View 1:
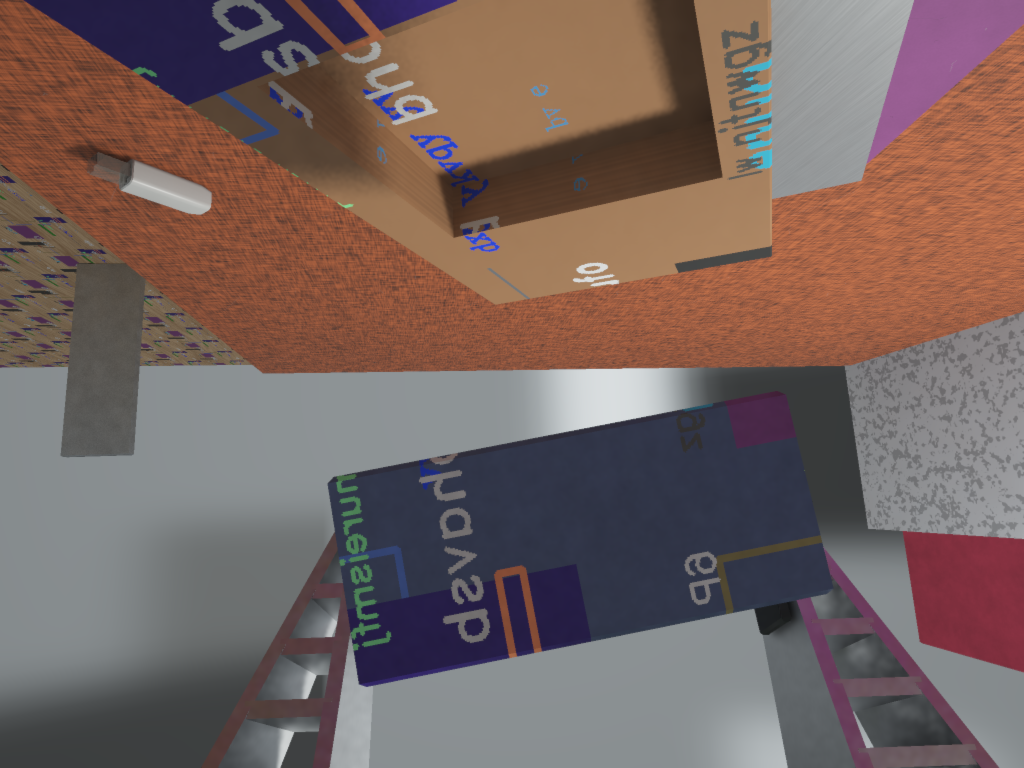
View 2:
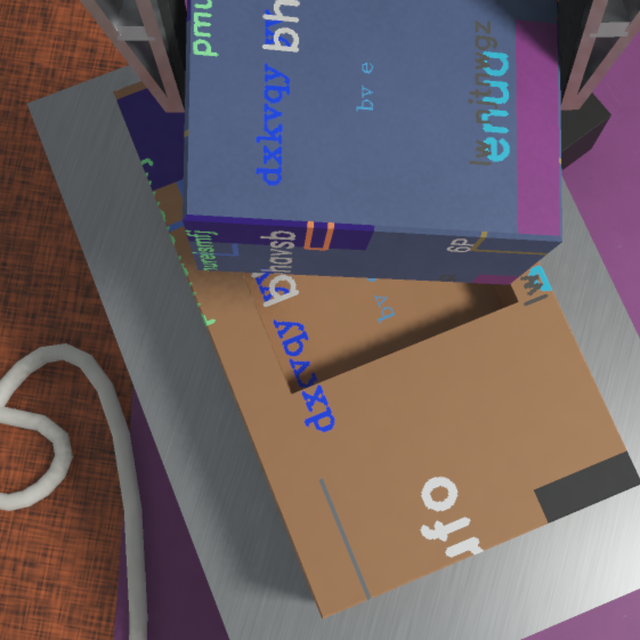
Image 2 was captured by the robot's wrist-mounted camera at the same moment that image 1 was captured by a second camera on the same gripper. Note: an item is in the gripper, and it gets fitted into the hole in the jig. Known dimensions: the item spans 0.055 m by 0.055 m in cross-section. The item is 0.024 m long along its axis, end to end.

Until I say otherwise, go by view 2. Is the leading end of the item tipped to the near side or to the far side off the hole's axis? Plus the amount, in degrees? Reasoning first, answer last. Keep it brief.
Leading end at [358, 127]
20 mm back along its center line: [376, 60]
If it were straight, that would be at [357, 51]
The difference has a component of 8.2 px to the near side
At about 6.14 px/mm, that's 8.2 / 6.14 = 1.3 mm
Its tail end leans asin(1.3 / 20) = 4° that way, so its leading end points to the far side
=> 4 deg to the far side

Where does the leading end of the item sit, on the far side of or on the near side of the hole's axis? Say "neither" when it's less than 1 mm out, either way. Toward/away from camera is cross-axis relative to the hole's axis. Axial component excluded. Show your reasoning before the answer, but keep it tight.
View 2: leading end at [358, 127], hole at [358, 238]
View 1: leading end at [544, 439], hole at [525, 139]
Let g be the gap along the axis, d the offset away from view 2's camera, and s the offset to the right in view 2
s ≈ 0.6 mm
In view 2 it looks 19.1 mm out along the axis: 0.4 g + 0.92 d = 19.1
In view 1 it looks 45.4 mm out along the axis: 0.85 g - 0.53 d + 0.01 s = 45.4
Solving: g = 52.2 mm, d = -1.9 mm
=> Near side

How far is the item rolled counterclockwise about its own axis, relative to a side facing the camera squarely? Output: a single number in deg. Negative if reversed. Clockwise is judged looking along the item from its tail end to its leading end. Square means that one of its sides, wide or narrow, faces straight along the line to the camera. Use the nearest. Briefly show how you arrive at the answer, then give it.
Across its leading end, its midline runs from [205, 115] to [503, 138]
Square to the camera, that would run from [210, 79] to [499, 172]
So it's rolled about 14° counterclockwise
=> 14

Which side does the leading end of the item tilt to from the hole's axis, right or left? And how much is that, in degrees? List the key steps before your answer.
Leading end at [358, 127]
20 mm back along its center line: [376, 60]
If it were straight, that would be at [357, 51]
The difference has a component of 19.2 px right
At about 6.66 px/mm, that's 19.2 / 6.66 = 2.9 mm
Its tail end leans asin(2.9 / 20) = 8° that way, so its leading end points left
=> 8 deg left

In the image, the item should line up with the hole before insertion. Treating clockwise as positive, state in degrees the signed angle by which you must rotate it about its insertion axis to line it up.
-22°

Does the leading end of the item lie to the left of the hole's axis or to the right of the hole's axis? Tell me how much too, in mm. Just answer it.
0.6 mm right
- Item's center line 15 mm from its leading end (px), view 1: [563, 532]
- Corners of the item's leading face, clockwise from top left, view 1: [333, 476], [777, 390], [665, 418], [409, 467]
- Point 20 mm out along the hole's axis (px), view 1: [531, 247]
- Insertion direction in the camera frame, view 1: [-0.04, -0.98, 0.18]
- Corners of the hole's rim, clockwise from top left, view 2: [202, 177], [422, 91], [518, 301], [291, 394]
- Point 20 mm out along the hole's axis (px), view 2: [357, 202]
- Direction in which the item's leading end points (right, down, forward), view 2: [-0.14, 0.06, 0.99]
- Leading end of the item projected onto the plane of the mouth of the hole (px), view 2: [361, 245]
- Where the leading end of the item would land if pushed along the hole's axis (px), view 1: [529, 144]
